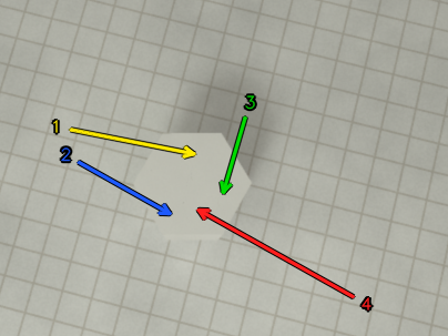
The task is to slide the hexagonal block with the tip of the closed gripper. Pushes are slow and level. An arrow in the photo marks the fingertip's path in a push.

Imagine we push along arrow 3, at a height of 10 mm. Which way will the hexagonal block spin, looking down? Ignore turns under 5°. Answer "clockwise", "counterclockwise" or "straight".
clockwise
